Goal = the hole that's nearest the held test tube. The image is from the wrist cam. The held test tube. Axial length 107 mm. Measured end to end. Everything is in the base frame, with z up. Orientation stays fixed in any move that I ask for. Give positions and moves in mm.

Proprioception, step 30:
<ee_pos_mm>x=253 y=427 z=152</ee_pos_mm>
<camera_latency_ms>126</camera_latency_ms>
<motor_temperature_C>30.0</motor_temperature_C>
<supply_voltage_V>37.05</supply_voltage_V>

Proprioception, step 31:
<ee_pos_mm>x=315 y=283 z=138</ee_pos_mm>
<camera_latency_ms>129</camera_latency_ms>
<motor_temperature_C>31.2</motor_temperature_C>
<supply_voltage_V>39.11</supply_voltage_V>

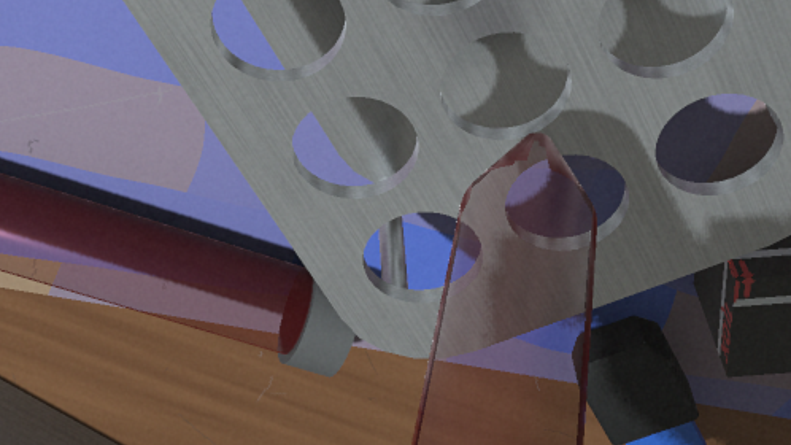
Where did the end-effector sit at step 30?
x=253 y=427 z=152
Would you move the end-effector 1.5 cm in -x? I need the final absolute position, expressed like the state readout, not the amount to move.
x=300 y=283 z=138
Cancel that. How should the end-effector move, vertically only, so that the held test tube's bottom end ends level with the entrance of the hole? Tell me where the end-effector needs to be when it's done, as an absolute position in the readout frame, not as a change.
x=315 y=283 z=126
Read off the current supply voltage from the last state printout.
39.11 V
